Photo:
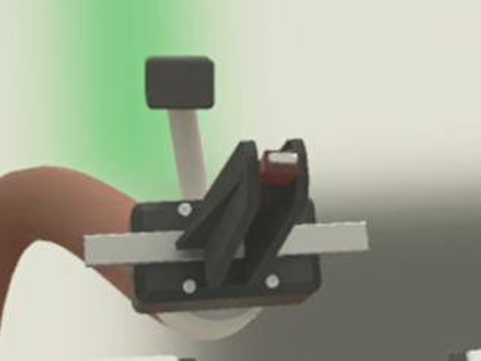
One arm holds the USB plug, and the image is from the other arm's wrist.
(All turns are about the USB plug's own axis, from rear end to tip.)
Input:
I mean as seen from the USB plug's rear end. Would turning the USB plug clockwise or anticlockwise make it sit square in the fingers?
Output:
clockwise
